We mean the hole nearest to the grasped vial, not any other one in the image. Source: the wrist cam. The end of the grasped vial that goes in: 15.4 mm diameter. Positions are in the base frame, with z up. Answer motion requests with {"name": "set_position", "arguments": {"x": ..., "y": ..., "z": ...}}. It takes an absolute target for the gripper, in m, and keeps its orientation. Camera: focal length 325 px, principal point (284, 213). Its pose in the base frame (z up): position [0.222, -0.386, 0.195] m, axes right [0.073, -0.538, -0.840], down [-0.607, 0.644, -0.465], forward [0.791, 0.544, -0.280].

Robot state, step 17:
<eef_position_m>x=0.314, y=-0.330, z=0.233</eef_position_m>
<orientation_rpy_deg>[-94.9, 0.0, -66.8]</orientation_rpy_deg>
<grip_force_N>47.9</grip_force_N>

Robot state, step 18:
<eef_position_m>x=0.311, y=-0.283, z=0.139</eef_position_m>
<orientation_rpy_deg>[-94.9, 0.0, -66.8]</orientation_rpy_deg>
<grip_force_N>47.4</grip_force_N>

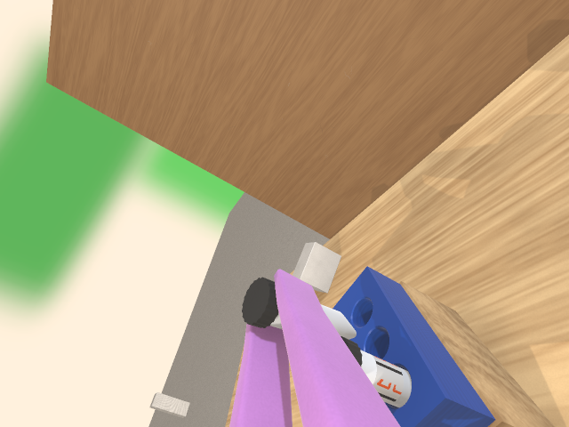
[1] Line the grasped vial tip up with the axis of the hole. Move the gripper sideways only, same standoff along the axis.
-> {"name": "set_position", "arguments": {"x": 0.311, "y": -0.284, "z": 0.139}}
